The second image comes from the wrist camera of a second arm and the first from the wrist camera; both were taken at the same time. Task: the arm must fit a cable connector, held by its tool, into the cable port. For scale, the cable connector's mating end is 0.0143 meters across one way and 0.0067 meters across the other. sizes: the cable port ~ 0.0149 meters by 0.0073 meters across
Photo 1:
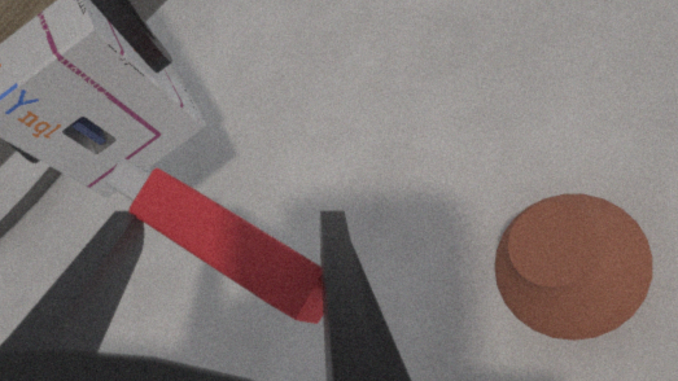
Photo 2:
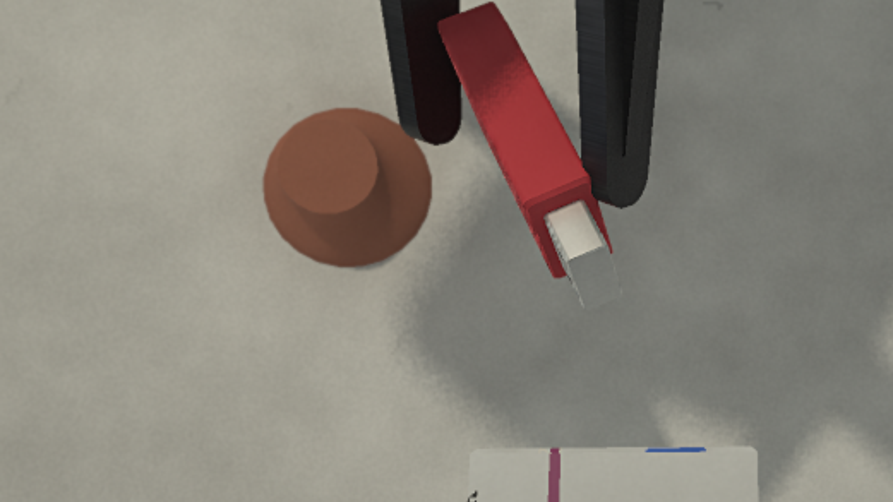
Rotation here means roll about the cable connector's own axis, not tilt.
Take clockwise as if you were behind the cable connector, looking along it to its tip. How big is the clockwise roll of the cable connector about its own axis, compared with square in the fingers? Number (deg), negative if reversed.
-24.0
